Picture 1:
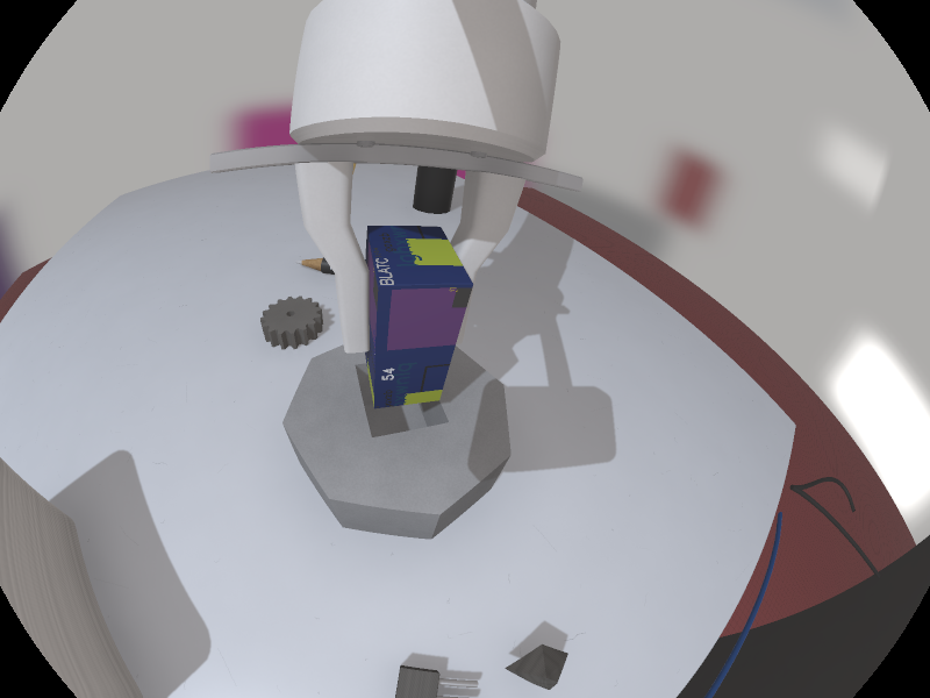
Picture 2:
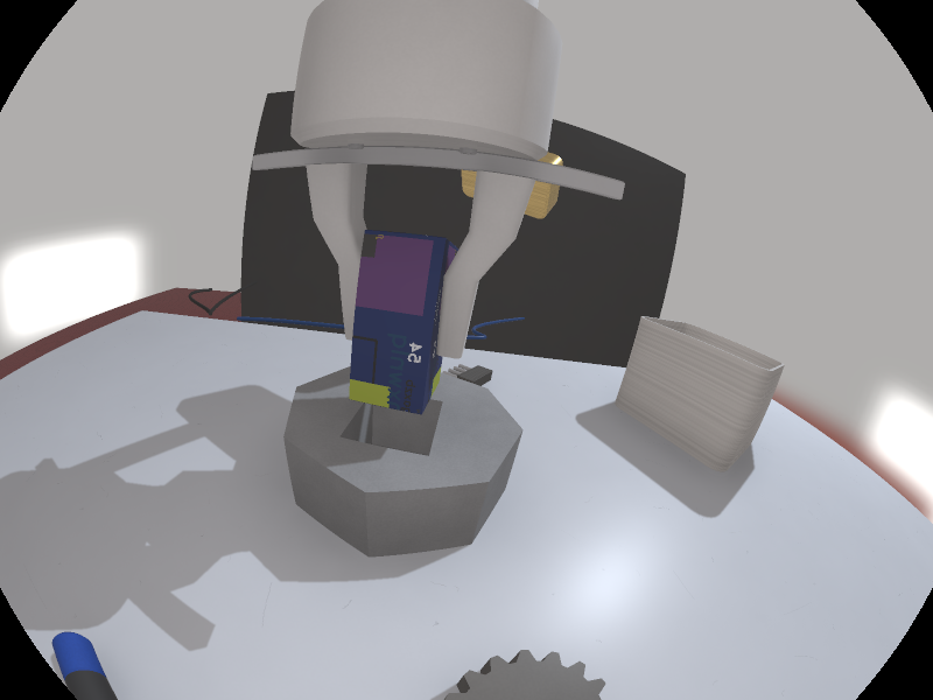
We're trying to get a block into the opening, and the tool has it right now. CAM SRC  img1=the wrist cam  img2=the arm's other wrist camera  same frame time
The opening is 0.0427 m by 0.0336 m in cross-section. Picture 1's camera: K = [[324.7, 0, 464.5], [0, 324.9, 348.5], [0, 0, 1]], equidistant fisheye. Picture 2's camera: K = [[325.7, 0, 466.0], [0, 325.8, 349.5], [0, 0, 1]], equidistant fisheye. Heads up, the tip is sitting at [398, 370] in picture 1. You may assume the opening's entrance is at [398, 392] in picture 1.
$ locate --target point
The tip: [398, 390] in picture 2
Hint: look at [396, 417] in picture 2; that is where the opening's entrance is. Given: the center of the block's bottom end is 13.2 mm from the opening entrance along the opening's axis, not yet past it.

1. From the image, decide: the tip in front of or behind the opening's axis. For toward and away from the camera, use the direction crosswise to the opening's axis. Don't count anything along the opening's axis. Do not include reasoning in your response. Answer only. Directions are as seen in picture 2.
In front

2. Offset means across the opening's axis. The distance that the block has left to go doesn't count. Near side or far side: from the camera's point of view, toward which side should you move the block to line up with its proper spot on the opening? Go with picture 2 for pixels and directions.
Far side

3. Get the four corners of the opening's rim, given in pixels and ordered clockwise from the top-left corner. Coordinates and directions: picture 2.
[373, 388], [442, 401], [429, 456], [339, 436]

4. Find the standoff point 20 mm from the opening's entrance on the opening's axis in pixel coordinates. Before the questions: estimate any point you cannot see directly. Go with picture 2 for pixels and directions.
[400, 373]

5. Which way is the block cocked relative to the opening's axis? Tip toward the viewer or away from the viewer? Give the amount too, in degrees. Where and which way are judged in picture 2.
6 degrees toward

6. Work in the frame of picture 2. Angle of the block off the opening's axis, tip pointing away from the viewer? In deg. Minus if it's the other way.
-6

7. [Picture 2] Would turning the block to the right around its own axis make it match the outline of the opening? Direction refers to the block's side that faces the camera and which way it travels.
Yes

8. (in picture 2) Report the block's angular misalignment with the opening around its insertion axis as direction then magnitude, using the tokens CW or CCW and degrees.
CW 3

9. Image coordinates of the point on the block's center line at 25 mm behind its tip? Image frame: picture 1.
[403, 327]

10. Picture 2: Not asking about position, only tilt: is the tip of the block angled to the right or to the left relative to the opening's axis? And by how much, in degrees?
1 degree left

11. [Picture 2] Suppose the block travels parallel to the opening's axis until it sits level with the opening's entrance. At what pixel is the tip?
[396, 418]

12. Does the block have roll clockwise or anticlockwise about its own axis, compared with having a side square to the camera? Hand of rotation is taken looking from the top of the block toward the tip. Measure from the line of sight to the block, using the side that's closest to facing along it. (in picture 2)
Clockwise

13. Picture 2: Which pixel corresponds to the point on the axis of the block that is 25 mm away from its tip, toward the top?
[405, 327]

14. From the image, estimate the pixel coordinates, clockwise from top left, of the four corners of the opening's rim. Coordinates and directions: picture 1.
[355, 364], [420, 355], [449, 422], [371, 437]

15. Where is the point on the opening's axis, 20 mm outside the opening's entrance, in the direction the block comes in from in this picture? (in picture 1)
[400, 360]

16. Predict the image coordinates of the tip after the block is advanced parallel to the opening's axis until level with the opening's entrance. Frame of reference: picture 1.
[397, 390]

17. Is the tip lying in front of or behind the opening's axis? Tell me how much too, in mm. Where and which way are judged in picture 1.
1.0 mm behind
